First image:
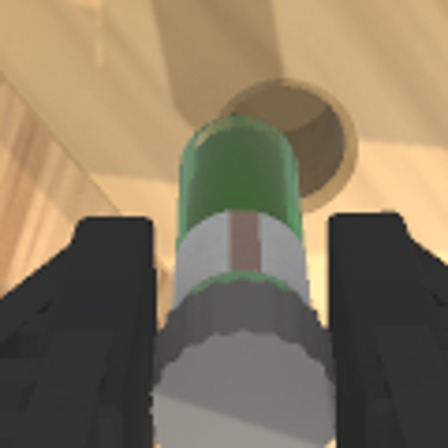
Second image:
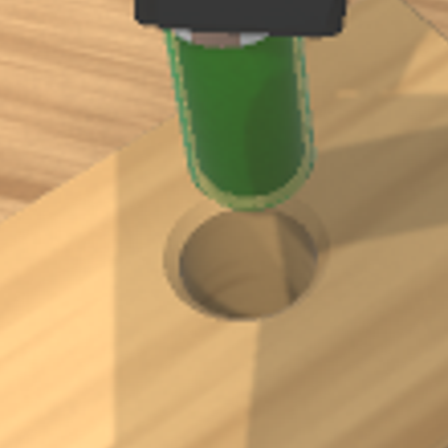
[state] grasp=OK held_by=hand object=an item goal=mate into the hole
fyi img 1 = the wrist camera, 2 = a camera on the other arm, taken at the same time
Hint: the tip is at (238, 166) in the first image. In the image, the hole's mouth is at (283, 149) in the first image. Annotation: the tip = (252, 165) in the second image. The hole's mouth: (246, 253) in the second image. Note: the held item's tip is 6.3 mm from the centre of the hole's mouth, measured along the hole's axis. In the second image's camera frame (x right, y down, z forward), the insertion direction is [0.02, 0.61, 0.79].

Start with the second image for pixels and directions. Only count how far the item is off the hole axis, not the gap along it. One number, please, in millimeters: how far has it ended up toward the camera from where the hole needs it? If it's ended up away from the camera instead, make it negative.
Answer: -4 mm

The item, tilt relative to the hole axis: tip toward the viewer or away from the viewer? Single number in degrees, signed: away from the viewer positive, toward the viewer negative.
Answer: 0
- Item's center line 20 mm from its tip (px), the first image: (240, 268)
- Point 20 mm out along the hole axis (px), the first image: (290, 245)
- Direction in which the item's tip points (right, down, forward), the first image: [-0.04, -0.51, 0.86]
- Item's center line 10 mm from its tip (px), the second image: (241, 85)
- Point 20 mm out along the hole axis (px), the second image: (222, 96)
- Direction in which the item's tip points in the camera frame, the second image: [0.02, 0.61, 0.79]
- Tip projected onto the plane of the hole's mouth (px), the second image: (259, 212)
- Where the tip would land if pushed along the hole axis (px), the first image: (237, 138)
